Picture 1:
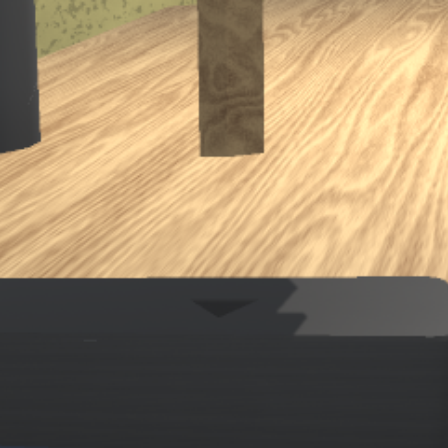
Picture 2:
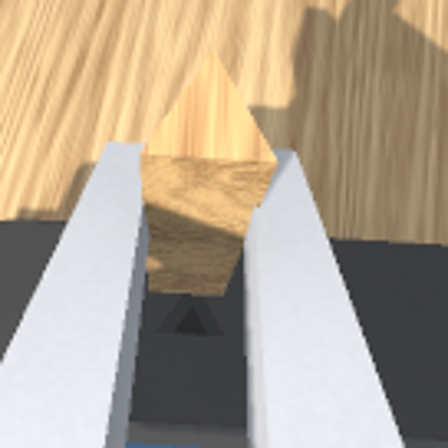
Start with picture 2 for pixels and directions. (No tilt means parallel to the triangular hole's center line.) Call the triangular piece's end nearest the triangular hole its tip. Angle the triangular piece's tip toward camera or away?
toward

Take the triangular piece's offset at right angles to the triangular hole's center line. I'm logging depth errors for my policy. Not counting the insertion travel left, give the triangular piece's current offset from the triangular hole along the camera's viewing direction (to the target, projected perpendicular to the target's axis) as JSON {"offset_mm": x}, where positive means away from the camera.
{"offset_mm": -2.1}

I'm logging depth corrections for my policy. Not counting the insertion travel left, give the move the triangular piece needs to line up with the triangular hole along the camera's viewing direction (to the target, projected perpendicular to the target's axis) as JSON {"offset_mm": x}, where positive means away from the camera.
{"offset_mm": 2.1}

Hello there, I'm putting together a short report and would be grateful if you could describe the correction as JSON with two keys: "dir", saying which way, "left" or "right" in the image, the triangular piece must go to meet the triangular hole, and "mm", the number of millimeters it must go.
{"dir": "right", "mm": 1.2}

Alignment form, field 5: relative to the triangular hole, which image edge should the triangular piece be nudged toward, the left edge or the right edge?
Right edge
